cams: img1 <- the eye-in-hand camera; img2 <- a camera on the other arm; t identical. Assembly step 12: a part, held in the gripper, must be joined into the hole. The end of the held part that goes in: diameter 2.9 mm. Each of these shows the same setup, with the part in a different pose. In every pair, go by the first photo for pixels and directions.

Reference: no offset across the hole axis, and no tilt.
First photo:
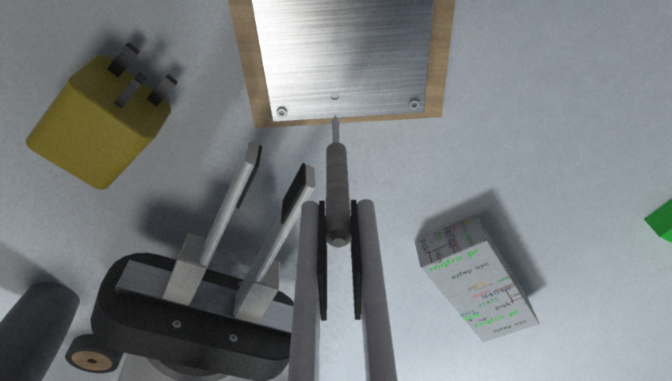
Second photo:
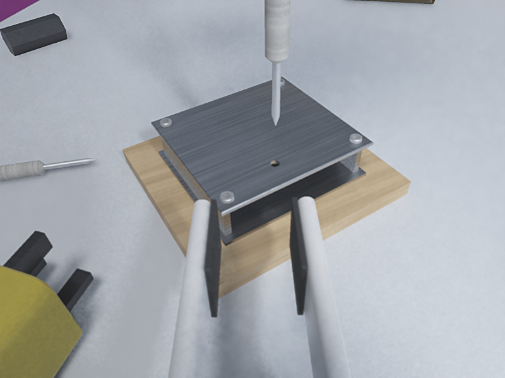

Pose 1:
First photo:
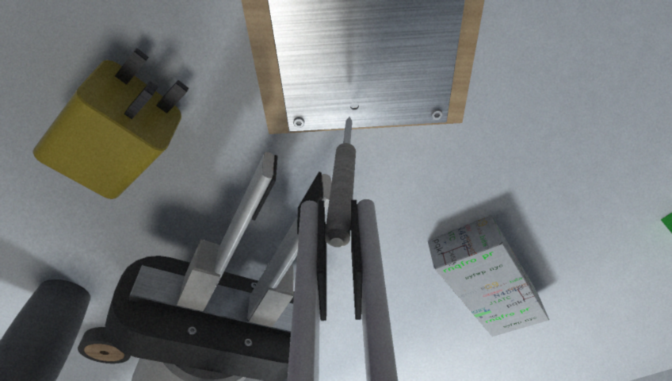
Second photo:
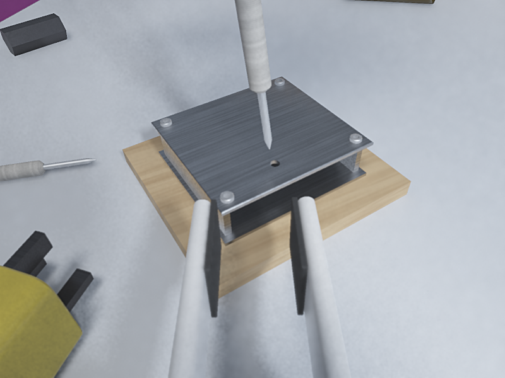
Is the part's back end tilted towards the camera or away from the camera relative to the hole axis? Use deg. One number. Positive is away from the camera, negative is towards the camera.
-4.8
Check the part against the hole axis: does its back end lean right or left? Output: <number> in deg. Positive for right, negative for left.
-4.7
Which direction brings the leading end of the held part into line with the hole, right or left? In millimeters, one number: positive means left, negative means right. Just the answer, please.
-2.7
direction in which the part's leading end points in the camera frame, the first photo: [0.07, -0.62, 0.78]

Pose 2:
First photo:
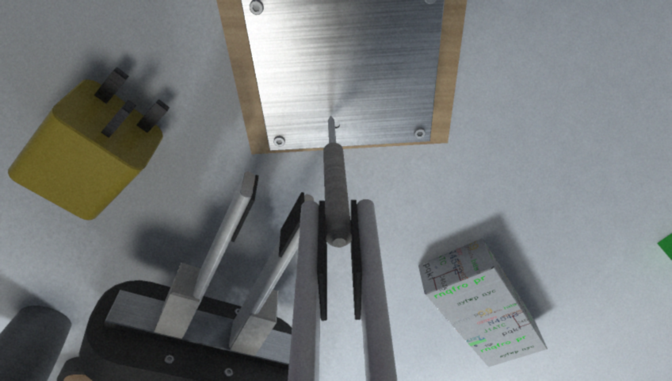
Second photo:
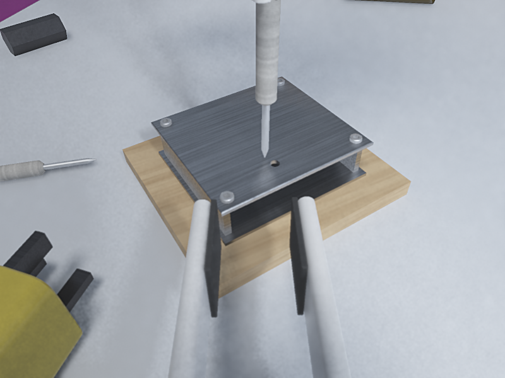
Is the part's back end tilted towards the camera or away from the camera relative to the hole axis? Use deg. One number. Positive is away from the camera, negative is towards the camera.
-0.1
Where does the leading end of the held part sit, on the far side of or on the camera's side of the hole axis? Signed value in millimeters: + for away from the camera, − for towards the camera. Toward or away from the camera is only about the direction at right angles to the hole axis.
-4.9
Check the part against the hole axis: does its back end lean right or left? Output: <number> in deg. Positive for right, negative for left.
1.6
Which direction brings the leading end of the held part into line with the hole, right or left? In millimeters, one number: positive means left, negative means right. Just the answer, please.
-2.1
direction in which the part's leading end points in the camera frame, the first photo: [-0.04, -0.63, 0.78]

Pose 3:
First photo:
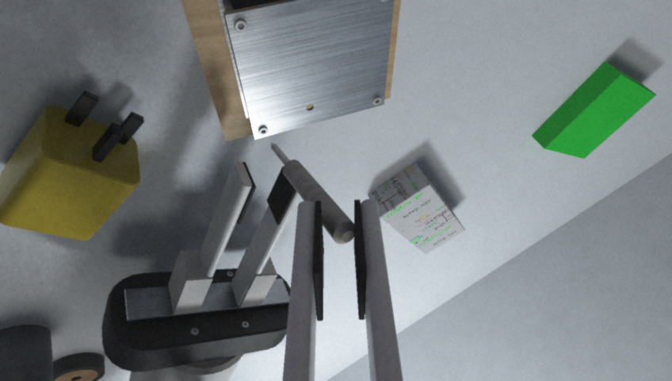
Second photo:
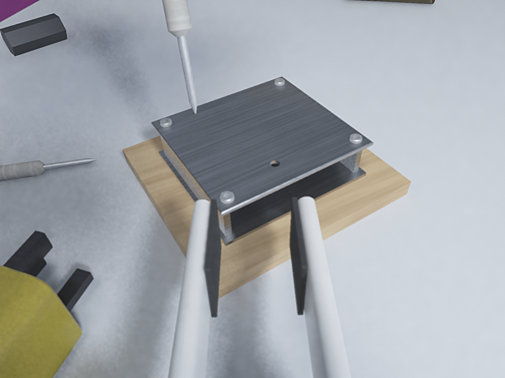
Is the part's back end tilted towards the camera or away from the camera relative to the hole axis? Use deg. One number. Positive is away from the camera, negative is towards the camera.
-18.3
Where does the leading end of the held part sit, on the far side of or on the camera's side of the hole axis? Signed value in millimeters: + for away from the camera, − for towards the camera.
-16.6
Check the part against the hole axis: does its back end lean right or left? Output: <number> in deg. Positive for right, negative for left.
9.9
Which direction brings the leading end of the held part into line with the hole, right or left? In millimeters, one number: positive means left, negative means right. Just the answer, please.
-24.1
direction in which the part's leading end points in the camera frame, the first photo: [-0.42, -0.45, 0.79]

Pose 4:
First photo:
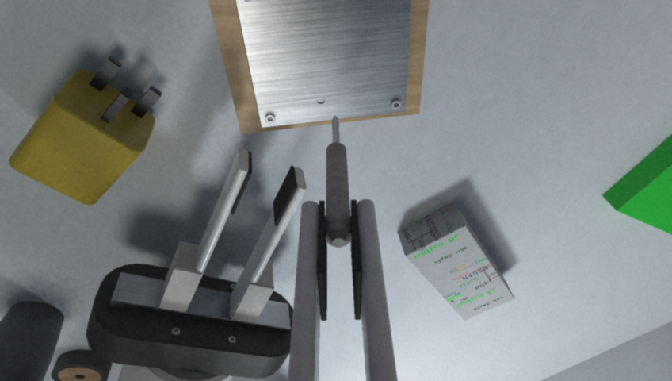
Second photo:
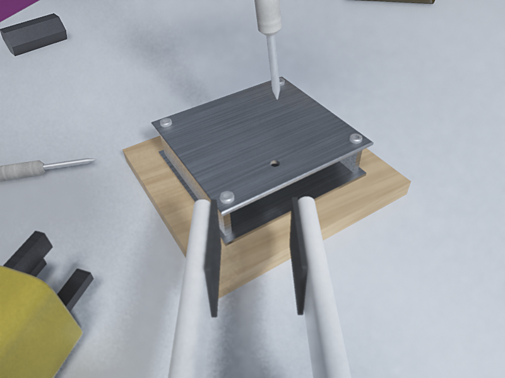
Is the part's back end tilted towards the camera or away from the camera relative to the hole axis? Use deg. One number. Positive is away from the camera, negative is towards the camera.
-2.3
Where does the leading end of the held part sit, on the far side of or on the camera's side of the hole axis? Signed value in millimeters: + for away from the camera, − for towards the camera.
-5.1
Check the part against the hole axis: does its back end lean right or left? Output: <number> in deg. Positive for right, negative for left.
-5.8
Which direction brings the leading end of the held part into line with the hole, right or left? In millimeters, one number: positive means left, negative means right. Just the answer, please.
5.1
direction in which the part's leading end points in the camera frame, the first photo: [-0.01, -0.63, 0.78]
